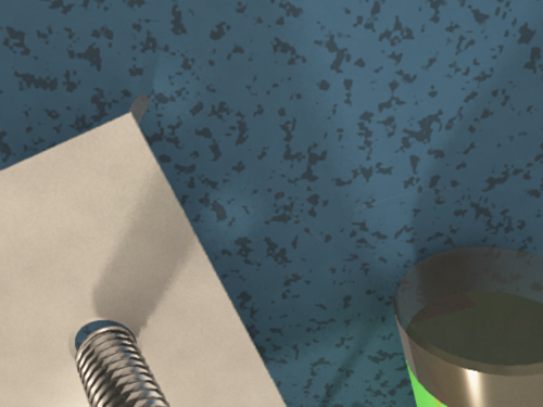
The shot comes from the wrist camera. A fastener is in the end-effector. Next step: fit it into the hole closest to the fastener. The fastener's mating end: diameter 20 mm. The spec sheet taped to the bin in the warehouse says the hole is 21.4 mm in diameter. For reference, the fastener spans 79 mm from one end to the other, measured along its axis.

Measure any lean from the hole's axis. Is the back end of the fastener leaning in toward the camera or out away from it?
toward
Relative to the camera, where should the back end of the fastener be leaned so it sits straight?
Away from the camera
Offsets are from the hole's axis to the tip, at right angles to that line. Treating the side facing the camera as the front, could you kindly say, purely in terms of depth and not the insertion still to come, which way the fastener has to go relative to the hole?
Toward the back
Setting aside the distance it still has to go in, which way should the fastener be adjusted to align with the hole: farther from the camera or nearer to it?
Farther
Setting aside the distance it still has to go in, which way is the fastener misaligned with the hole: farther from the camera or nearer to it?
Nearer
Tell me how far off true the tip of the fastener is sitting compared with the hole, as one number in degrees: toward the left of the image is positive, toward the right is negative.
26°
